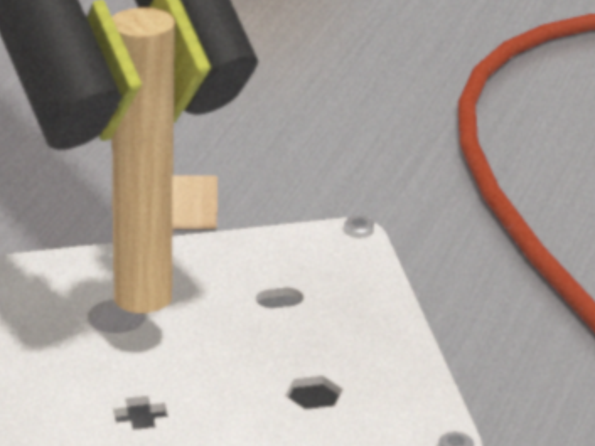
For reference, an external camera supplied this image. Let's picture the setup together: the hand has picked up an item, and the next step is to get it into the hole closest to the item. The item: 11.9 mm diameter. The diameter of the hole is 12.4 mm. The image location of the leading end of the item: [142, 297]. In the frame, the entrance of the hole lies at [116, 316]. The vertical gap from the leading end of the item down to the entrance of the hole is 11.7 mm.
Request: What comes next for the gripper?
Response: Shift the item 5.5 mm to the left and 10.1 mm further from the camera. Then slide it straight in.
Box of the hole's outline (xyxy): [87, 299, 146, 333]
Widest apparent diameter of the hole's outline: 59 px
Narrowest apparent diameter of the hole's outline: 34 px
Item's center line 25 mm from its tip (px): [142, 189]
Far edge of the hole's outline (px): [116, 299]
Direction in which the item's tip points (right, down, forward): [0.01, 0.81, 0.59]
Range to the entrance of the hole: 41.3 cm
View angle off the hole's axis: 55°
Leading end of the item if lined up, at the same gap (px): [114, 270]
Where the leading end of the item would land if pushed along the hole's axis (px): [144, 343]
